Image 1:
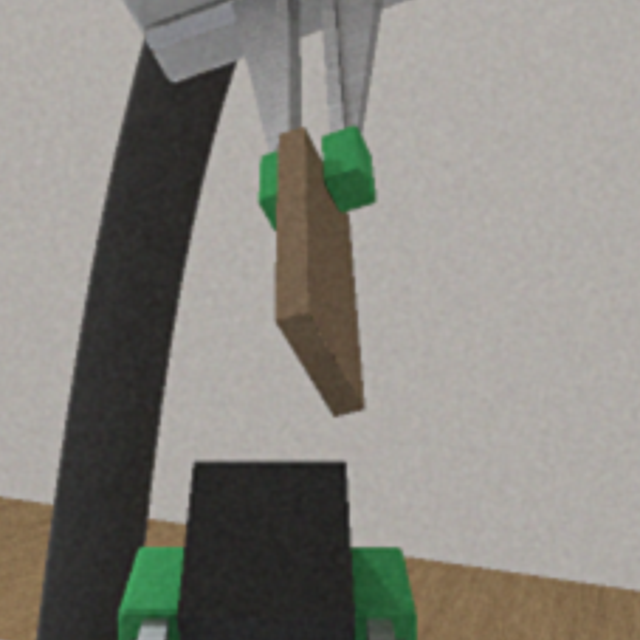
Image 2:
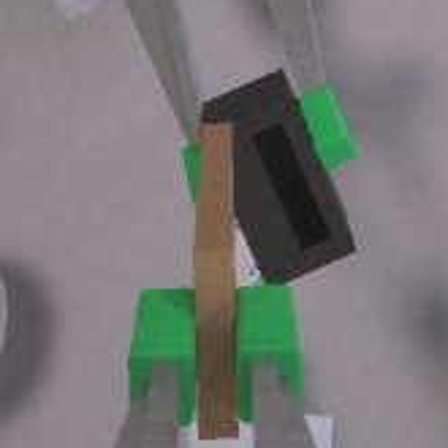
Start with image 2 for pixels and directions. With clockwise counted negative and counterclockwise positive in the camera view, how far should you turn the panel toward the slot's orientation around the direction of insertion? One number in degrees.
+22°

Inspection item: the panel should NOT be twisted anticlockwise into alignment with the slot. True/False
False

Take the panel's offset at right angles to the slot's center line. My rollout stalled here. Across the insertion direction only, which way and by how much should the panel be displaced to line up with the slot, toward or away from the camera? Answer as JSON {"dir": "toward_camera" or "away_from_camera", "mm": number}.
{"dir": "away_from_camera", "mm": 11.7}

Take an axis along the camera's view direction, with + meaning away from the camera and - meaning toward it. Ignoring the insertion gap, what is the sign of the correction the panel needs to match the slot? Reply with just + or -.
+

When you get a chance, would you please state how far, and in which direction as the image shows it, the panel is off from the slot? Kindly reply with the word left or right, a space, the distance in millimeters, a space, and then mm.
left 18.1 mm
